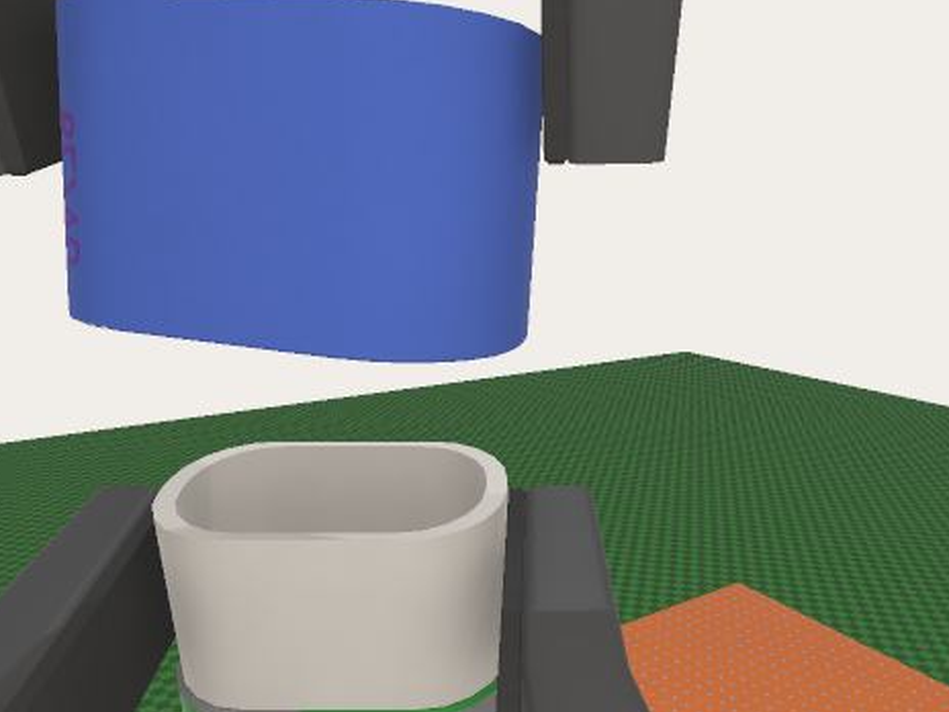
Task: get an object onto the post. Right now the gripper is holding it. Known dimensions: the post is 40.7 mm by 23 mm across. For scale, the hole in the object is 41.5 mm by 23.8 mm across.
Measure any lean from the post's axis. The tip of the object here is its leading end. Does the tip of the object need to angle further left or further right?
Further right

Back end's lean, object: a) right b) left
a

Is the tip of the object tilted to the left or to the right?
The tip is tilted to the left.

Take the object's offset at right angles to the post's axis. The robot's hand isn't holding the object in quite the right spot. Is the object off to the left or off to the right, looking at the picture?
It's off to the left.

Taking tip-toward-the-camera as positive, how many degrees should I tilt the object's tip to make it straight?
-8 degrees

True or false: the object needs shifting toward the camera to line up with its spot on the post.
False

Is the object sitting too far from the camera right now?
No

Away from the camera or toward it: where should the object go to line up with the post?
Away from it
